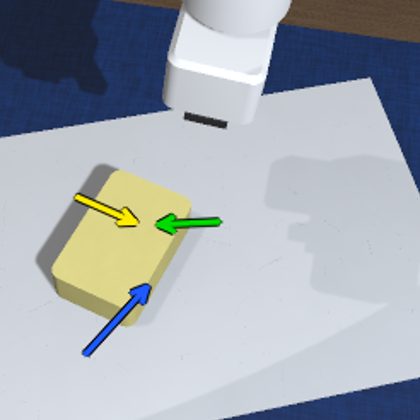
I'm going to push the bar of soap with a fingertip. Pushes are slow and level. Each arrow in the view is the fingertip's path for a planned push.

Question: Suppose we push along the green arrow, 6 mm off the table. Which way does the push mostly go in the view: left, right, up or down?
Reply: left

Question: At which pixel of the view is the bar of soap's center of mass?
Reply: (123, 246)

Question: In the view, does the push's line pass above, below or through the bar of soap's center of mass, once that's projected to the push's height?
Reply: Above it

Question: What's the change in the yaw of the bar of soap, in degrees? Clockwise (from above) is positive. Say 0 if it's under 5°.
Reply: -19
